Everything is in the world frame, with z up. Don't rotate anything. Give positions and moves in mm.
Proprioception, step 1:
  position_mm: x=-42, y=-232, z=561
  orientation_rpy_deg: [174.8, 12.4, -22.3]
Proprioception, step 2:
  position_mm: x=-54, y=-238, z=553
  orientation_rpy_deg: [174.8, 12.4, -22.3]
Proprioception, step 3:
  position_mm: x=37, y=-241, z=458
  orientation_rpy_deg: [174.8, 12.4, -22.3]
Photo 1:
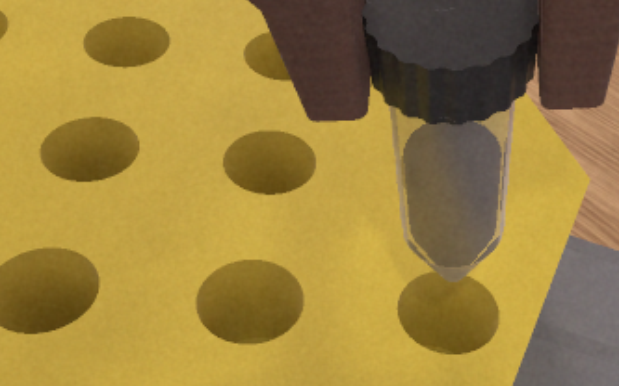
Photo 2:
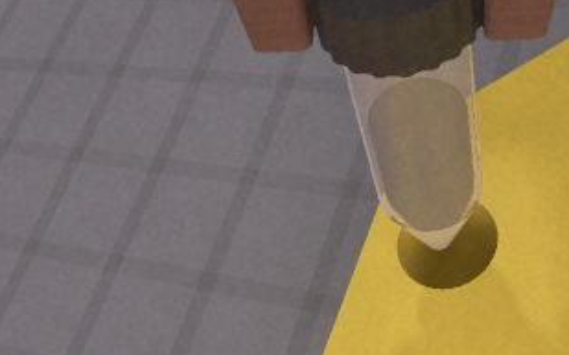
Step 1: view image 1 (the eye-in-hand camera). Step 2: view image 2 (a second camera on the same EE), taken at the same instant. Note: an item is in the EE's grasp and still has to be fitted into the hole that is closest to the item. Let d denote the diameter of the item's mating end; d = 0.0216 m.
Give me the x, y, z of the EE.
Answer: x=37, y=-241, z=458

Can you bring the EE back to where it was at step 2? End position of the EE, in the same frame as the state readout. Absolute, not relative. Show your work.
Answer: Now at x=37, y=-241, z=458
Move by x=-91, y=3, z=95
x: 37 - 91 = -54
y: -241 + 3 = -238
z: 458 + 95 = 553
Answer: x=-54, y=-238, z=553

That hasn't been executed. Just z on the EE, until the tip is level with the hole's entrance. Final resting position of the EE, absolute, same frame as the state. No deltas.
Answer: x=37, y=-241, z=448
